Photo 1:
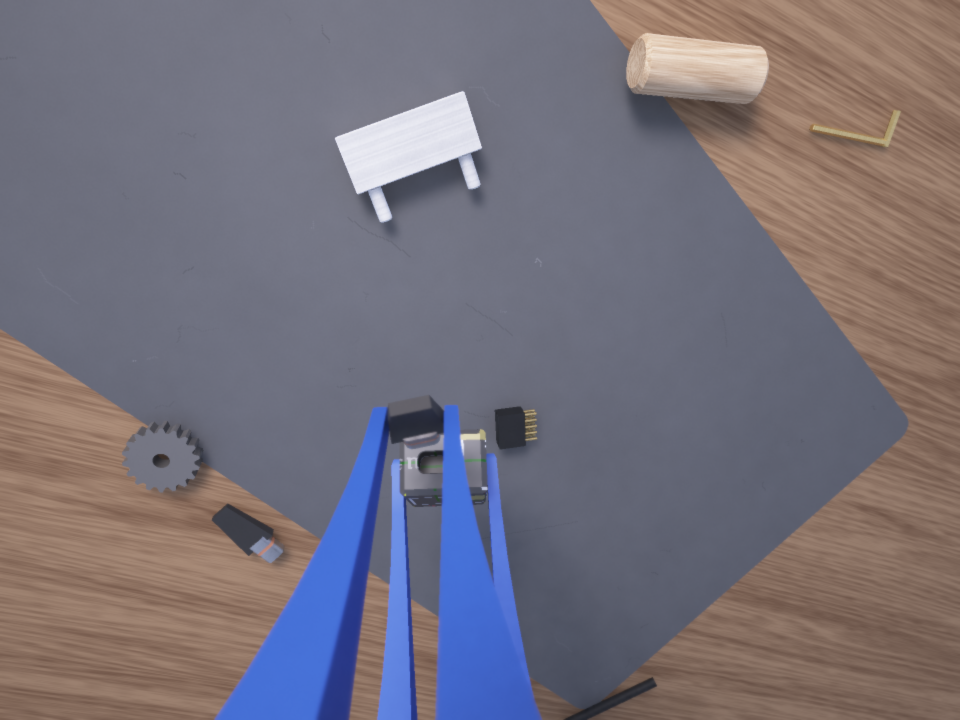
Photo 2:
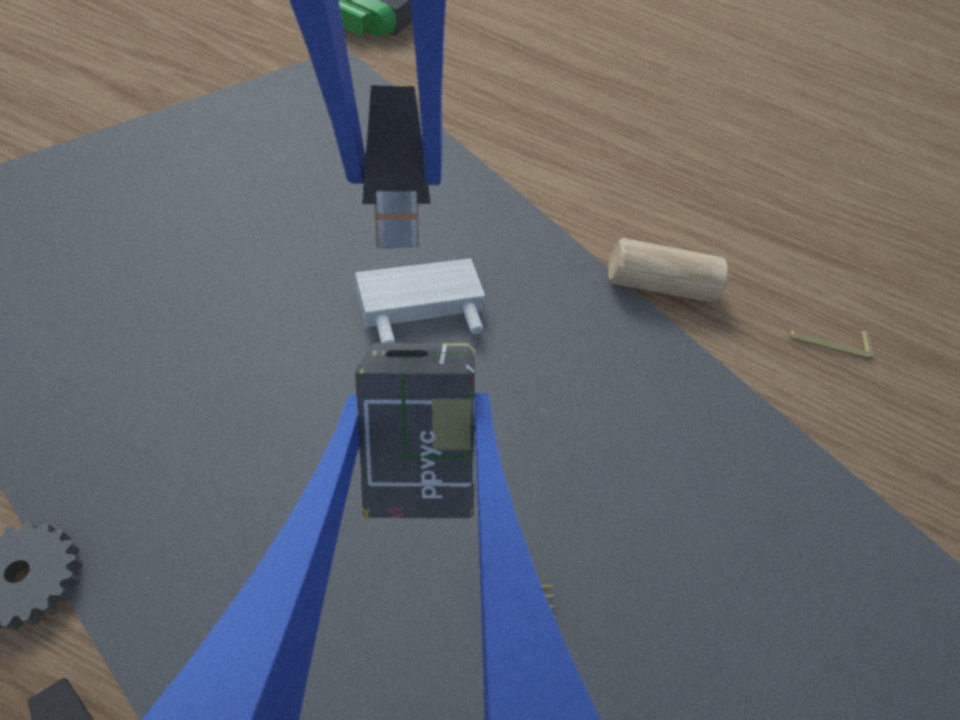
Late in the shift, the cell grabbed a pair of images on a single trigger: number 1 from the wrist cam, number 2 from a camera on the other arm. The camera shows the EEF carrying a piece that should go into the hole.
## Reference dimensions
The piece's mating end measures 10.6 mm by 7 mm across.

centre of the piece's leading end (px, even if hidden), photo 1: [421, 435]
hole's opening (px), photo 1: [434, 461]
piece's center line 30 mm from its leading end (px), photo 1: [412, 412]
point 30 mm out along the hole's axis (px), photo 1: [428, 445]
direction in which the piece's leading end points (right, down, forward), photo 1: [-0.01, 0.31, 0.95]
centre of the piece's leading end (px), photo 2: [397, 246]
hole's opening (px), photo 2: [406, 352]
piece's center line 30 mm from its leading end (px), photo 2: [393, 118]
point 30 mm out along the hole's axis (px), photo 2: [403, 234]
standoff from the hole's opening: 26.6 mm
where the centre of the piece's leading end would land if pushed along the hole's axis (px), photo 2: [400, 348]
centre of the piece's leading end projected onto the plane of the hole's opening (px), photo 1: [428, 451]

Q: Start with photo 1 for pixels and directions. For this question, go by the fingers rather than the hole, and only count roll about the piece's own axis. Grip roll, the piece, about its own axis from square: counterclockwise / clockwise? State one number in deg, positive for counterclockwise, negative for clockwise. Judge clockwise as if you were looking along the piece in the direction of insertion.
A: 10

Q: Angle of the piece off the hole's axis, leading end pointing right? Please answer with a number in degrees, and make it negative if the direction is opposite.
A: 0

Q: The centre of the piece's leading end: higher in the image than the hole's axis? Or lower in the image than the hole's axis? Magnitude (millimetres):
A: higher, 3.6 mm

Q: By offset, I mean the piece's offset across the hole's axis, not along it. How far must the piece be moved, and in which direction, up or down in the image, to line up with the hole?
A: 3.6 mm down

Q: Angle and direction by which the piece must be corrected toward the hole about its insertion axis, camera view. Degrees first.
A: 10° clockwise

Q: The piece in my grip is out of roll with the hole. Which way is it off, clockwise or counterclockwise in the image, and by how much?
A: Counterclockwise, by 10°.
